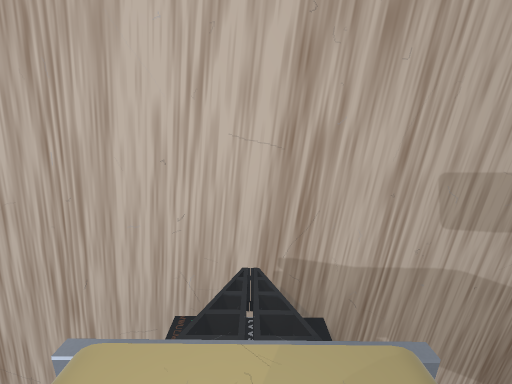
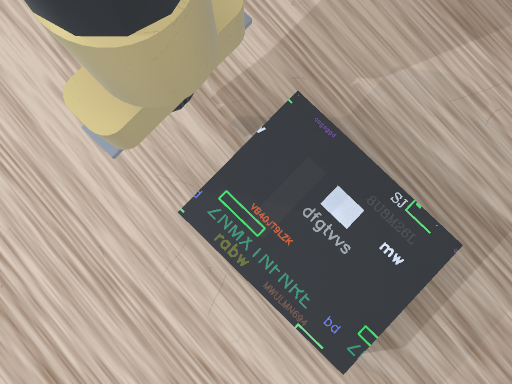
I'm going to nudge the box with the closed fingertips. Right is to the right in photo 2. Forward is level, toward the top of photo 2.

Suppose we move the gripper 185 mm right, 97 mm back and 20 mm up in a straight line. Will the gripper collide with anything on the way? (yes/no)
yes
